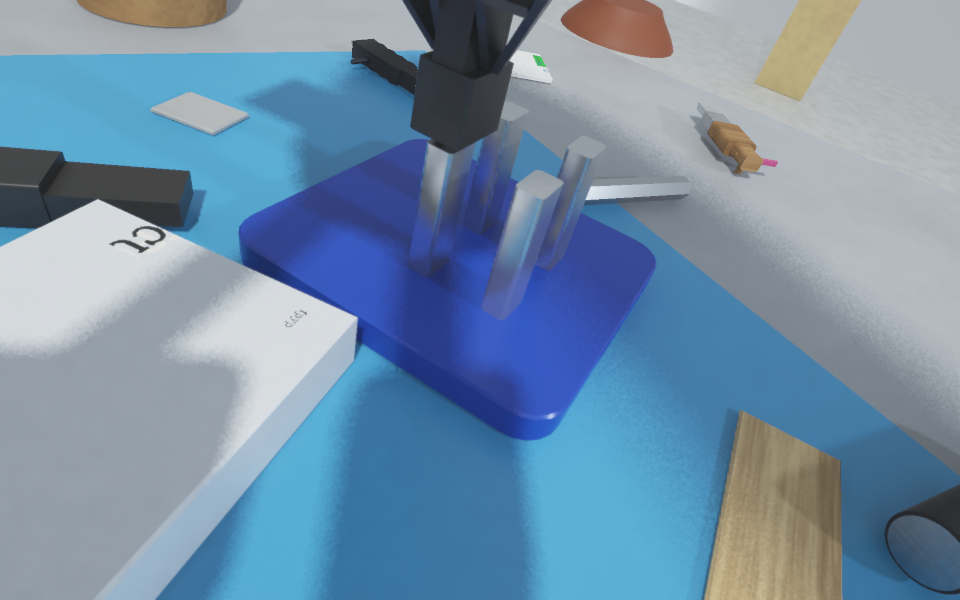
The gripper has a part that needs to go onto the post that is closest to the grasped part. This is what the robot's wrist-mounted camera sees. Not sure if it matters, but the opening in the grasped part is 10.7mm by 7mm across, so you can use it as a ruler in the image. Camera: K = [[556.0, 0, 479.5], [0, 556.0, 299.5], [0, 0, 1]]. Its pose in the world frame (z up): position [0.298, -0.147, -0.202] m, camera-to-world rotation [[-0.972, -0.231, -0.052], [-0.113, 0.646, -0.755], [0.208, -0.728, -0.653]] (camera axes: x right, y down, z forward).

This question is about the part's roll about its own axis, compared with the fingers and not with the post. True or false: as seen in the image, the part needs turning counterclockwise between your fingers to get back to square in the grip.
True
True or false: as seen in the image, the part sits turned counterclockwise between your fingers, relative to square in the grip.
False
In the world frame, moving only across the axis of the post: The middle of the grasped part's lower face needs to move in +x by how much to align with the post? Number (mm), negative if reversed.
+0.1
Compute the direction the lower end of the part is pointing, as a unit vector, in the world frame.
[0.00, 0.01, -1.00]
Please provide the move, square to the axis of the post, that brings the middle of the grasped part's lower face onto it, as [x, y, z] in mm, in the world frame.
[0.1, 0.1, 0.0]
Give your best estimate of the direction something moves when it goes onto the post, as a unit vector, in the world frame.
[0.00, 0.00, -1.00]
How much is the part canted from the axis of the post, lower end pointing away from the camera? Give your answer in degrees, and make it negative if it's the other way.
0
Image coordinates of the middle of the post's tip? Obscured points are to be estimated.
[452, 141]
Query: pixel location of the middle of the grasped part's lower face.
[455, 129]
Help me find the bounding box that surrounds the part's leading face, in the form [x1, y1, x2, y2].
[407, 108, 498, 152]
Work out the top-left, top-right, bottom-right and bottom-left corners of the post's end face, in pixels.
[425, 141], [453, 127], [478, 140], [451, 155]
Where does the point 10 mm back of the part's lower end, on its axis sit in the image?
[465, 78]
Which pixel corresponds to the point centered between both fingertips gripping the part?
[470, 54]
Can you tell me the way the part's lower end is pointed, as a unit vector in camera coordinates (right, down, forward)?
[-0.21, 0.73, 0.65]
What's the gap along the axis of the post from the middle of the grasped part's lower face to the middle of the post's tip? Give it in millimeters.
2.4 mm
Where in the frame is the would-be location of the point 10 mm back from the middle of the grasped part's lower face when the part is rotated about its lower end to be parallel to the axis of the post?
[464, 78]
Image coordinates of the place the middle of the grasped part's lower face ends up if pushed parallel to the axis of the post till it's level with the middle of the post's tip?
[452, 140]
